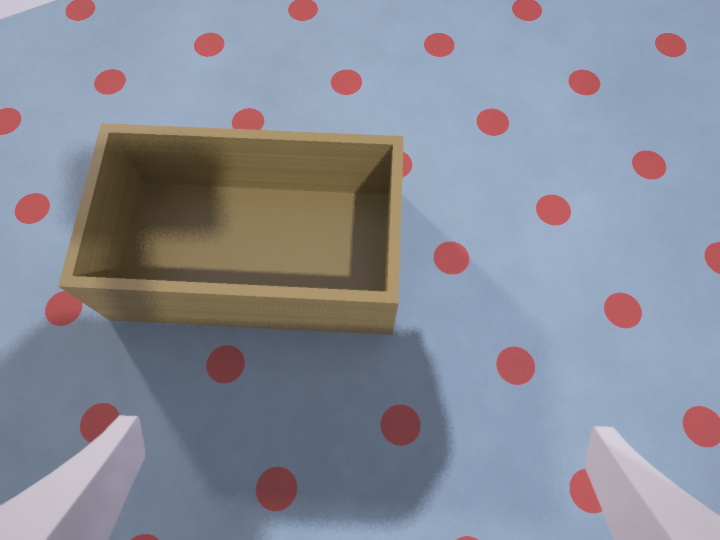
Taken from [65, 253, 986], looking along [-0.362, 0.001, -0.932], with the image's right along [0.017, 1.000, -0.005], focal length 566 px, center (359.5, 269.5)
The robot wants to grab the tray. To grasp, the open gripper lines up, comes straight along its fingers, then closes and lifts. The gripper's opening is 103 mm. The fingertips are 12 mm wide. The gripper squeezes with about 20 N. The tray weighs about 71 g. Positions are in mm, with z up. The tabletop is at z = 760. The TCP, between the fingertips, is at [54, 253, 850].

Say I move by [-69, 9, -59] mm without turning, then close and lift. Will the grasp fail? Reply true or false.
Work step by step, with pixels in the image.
Open fingertips: [245, 255] and [522, 261]
Their height above the table: 31 mm
Way in: a finger hits the tray at [234, 295].
Answer: true
